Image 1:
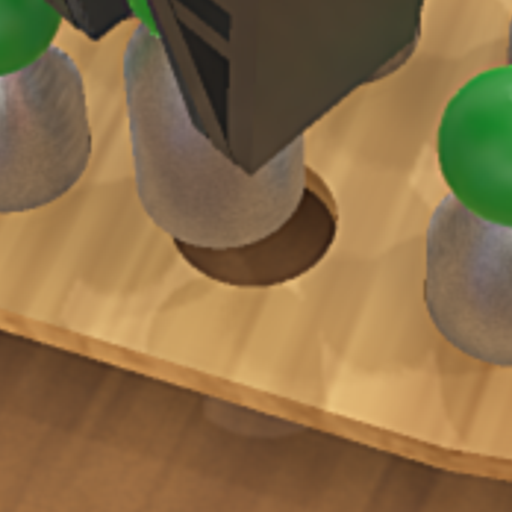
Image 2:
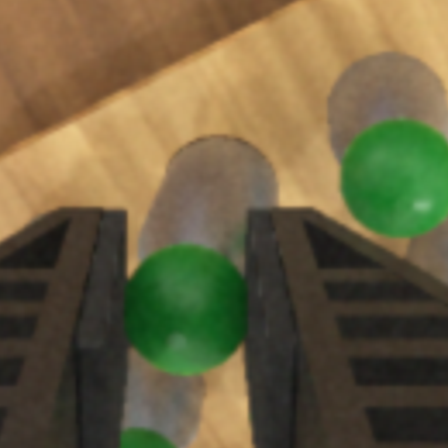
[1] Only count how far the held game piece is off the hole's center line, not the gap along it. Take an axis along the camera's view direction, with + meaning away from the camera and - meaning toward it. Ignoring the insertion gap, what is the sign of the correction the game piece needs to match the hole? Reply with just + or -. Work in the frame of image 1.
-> +
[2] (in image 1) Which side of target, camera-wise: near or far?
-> Near.
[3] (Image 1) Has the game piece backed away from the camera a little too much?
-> No
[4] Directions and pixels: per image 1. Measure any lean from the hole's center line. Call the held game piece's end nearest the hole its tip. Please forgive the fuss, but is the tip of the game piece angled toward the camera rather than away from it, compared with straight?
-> No
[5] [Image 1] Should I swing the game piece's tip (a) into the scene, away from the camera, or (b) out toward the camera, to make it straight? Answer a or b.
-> b
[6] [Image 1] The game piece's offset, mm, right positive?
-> -2.5 mm
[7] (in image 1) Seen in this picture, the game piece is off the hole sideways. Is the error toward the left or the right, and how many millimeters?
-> Toward the left, 2.5 mm
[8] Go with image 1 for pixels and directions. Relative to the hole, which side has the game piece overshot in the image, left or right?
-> Left
